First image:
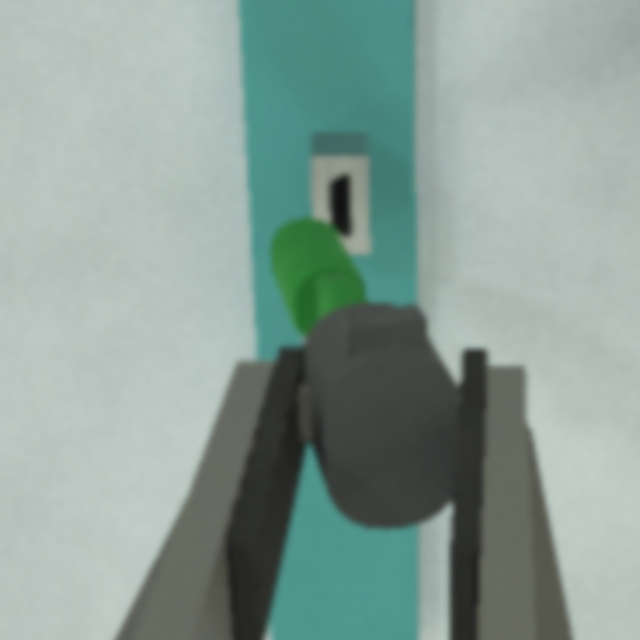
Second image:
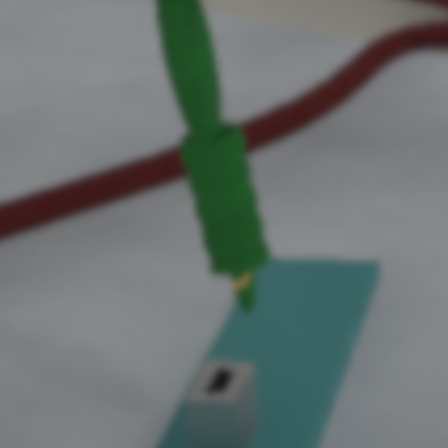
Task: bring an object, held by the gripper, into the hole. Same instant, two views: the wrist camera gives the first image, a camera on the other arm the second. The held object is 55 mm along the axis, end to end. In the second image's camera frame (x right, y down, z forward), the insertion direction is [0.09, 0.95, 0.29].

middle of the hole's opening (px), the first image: [340, 205]
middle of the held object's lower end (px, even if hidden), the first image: [298, 238]
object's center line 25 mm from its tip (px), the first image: [334, 315]
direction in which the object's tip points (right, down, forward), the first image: [-0.21, -0.36, 0.91]
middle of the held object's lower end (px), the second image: [251, 306]
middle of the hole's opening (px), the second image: [220, 380]
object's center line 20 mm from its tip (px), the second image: [214, 154]
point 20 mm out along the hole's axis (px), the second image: [210, 228]
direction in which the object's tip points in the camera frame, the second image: [0.25, 0.92, 0.29]
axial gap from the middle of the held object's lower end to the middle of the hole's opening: 10.1 mm
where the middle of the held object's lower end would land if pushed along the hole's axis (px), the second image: [255, 382]
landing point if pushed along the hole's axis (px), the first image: [300, 206]
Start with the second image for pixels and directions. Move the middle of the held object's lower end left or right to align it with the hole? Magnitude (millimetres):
4.3 mm left
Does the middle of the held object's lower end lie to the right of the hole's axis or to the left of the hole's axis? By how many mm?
4.3 mm right
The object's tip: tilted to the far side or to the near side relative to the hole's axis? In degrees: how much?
1° to the far side
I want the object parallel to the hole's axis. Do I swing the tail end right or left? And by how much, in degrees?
10° right
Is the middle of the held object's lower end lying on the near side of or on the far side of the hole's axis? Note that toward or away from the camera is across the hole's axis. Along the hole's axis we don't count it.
near side
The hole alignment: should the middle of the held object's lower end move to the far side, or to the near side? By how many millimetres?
1.0 mm to the far side
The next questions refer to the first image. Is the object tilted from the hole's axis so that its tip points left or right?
left
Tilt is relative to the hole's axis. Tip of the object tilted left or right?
Left
